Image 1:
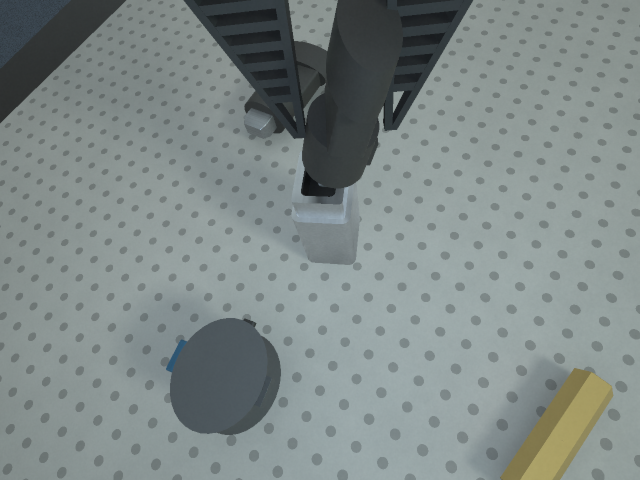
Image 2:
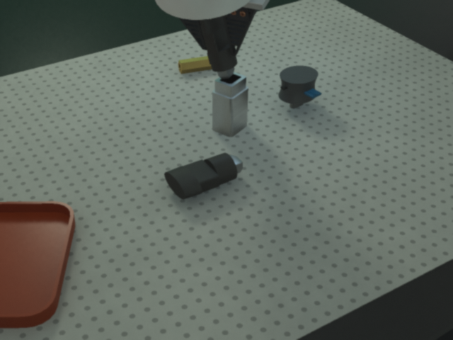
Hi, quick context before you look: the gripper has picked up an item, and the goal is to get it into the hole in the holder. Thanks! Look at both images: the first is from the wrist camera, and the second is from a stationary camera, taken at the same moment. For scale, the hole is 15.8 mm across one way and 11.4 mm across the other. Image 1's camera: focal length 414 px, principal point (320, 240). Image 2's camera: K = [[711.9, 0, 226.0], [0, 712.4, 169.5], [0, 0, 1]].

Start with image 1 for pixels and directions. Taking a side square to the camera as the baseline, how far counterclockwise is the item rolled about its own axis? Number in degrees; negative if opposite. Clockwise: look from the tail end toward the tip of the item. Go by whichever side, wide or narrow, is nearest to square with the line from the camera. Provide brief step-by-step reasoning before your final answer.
Across its tip, its midline runs from (319, 174) to (339, 175)
Square to the camera, that would run from (319, 172) to (339, 177)
So it's rolled about 14° counterclockwise
Answer: 14
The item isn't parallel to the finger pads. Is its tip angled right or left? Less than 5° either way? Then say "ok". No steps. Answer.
left
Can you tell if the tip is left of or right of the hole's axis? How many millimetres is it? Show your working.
Tip at (329, 175), hole at (320, 176)
Gap along the axis ≈ 1.1 mm
Pushed straight in, it lands at (329, 176)
Its miss has a component of 9.2 px right
Scale that way ≈ 2.79 px/mm
Offset = 9.2 / 2.79 = 3.3 mm
Answer: right, 3.3 mm
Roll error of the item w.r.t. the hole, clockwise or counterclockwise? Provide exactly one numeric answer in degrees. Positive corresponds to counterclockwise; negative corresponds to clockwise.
9
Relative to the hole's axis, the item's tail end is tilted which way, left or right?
right
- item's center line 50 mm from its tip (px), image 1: (360, 56)
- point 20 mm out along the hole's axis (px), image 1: (312, 140)
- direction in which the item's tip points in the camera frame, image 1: [-0.13, 0.46, 0.88]
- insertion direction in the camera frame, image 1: [0.13, 0.44, 0.89]
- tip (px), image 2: (227, 76)
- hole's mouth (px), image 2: (230, 78)
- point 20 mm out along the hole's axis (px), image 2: (230, 57)
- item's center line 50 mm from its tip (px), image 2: (213, 20)
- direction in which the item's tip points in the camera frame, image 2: [0.23, 0.85, 0.48]
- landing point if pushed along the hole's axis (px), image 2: (227, 77)
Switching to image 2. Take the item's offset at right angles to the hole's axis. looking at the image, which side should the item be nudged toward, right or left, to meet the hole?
right
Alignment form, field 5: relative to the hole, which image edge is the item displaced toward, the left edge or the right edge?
Left edge
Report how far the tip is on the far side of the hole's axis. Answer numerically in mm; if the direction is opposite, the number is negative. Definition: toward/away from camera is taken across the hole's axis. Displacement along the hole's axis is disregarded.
2.1
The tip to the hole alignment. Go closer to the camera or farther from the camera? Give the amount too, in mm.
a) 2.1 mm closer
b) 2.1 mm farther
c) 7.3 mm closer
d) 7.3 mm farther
a
